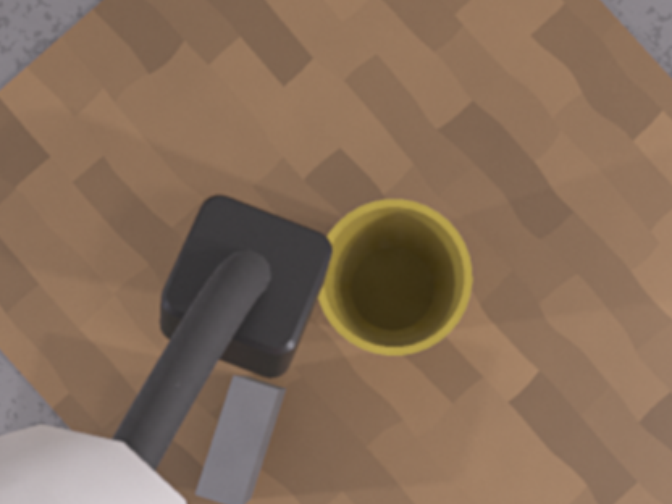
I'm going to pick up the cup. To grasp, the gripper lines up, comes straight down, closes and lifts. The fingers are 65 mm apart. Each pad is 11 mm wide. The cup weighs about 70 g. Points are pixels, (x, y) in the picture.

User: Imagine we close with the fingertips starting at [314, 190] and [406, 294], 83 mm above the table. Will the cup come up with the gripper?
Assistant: Yes.
